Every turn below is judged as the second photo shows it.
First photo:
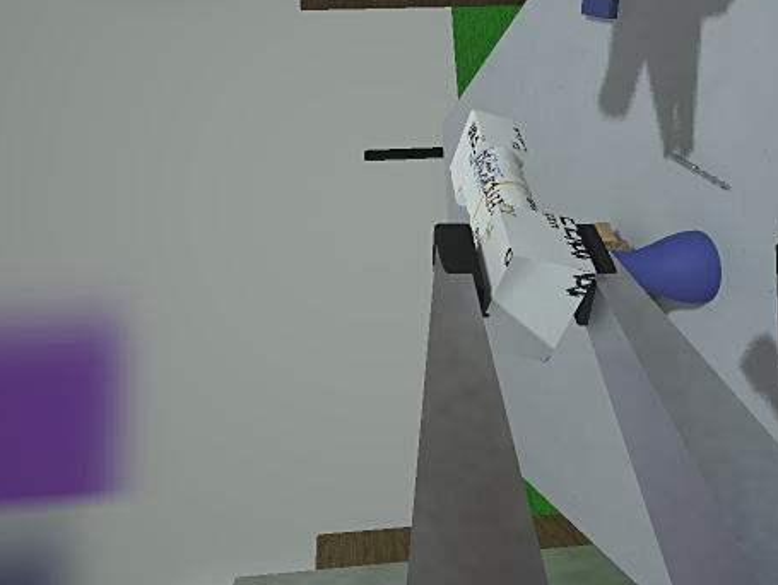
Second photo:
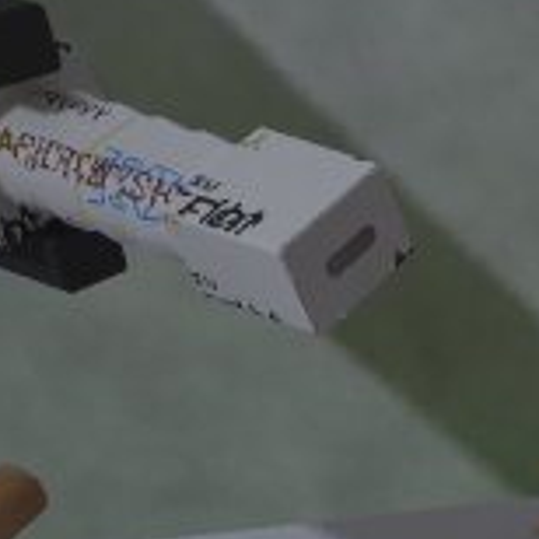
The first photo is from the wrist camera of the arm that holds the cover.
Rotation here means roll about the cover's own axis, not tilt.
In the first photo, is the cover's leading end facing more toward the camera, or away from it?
away

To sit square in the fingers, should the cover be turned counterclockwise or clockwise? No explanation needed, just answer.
clockwise

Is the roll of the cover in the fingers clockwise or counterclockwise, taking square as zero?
counterclockwise
